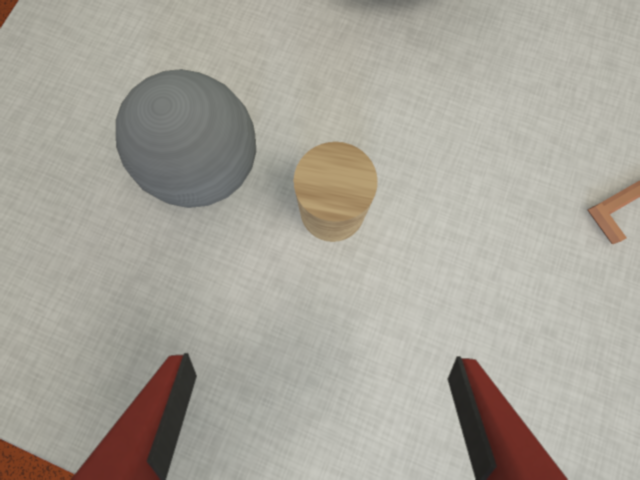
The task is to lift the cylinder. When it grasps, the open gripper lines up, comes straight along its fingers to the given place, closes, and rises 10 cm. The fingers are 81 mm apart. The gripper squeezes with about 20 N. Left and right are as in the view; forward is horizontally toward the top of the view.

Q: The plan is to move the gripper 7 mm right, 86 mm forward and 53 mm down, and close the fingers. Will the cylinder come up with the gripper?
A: Yes.
